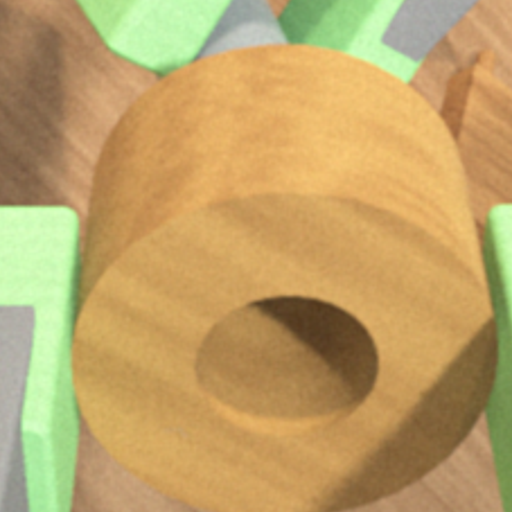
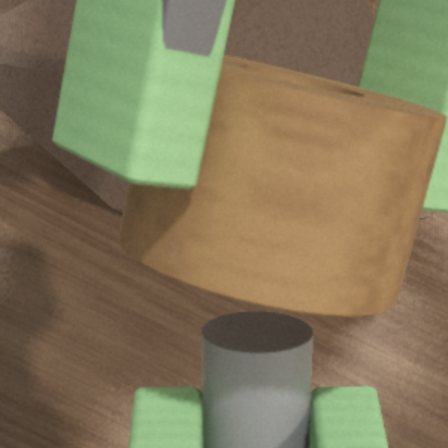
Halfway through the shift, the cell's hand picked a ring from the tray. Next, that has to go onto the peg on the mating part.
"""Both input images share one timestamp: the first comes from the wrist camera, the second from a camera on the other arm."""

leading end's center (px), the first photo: (280, 205)
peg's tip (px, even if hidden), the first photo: (259, 154)
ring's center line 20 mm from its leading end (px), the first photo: (286, 351)
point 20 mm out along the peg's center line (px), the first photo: (316, 295)
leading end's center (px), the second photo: (258, 268)
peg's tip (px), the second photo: (257, 331)
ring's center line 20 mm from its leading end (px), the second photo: (298, 97)
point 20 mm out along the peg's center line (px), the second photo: (259, 165)
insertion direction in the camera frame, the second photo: [-0.03, 0.92, 0.38]
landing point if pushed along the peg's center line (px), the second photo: (258, 331)
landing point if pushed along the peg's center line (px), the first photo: (259, 153)

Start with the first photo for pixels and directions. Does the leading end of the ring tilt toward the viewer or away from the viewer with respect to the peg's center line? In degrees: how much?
away, 7.3 degrees

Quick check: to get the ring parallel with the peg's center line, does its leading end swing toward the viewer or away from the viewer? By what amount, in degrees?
toward, 7.3 degrees

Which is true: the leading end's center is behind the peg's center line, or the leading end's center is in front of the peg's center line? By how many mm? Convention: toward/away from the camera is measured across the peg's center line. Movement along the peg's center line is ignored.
in front, 0.1 mm

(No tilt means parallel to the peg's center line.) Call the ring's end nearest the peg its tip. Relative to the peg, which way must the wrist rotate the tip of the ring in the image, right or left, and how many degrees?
Left, 11.0 degrees

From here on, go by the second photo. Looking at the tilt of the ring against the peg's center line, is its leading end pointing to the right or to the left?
left

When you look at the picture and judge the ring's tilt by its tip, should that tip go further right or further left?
The tip should go further right.
